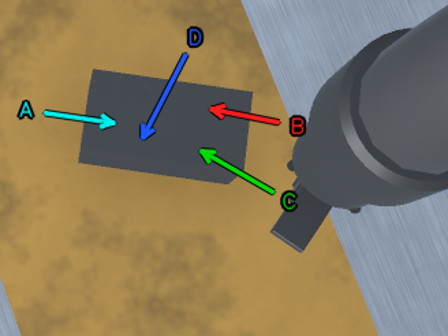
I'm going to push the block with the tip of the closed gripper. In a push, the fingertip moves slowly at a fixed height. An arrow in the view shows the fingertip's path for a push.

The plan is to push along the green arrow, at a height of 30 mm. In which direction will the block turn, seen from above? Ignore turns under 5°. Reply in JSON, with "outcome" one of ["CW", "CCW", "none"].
{"outcome": "none"}

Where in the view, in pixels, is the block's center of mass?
[162, 128]

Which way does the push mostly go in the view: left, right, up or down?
left

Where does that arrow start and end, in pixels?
From [272, 192] to [202, 151]
